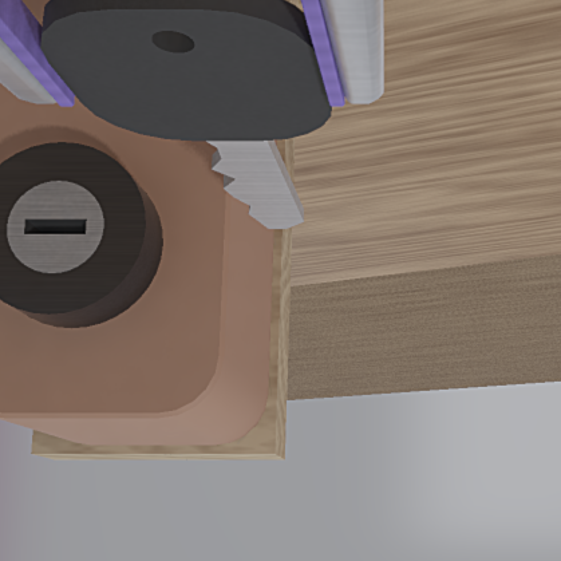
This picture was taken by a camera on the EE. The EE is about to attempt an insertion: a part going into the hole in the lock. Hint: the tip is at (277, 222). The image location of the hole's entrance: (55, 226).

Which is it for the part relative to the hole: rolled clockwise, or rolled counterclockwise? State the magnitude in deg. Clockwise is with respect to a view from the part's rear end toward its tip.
0°

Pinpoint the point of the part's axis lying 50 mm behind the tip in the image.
(184, 47)

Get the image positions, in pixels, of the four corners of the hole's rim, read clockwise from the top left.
(25, 218), (86, 218), (85, 234), (23, 234)

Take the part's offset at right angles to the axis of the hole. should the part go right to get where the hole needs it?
no

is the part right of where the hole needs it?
yes

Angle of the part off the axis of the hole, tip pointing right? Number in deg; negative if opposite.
0

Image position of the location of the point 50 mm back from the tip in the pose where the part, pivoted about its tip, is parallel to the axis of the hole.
(184, 47)

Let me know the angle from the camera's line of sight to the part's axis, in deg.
23°

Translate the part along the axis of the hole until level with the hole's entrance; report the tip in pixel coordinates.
(281, 230)

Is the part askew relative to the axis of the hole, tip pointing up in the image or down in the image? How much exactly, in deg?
0°

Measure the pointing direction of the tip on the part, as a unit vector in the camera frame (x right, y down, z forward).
[0.00, 0.17, 0.99]

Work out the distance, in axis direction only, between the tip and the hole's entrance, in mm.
3.3 mm

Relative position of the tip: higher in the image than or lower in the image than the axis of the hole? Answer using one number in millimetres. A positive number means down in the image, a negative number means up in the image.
0.6

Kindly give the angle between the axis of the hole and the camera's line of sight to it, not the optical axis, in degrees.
30°
